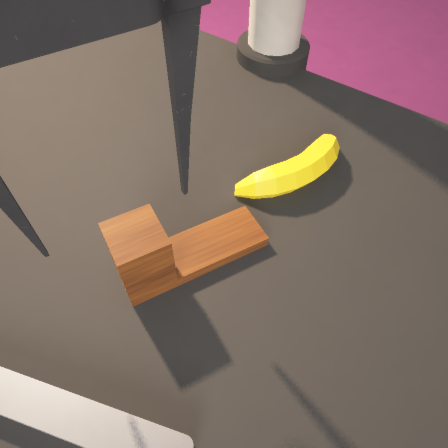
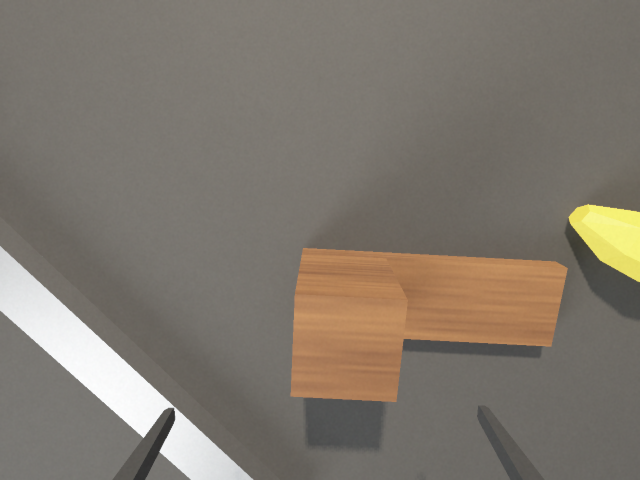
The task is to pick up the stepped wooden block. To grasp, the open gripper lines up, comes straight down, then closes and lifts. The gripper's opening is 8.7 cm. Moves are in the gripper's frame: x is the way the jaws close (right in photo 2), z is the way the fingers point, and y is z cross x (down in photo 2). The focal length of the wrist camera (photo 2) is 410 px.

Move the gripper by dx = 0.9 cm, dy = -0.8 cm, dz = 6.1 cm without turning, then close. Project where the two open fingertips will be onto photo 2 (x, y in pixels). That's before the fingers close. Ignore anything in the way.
[243, 303] and [447, 301]

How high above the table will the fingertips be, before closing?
2.2 cm

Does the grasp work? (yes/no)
yes

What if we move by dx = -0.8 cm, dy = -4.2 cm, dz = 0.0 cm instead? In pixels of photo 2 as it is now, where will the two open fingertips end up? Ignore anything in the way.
[127, 275] and [458, 272]

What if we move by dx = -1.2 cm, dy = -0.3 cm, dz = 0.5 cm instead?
[138, 394] and [431, 392]

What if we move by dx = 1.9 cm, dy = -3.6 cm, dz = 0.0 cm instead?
[233, 297] and [560, 294]
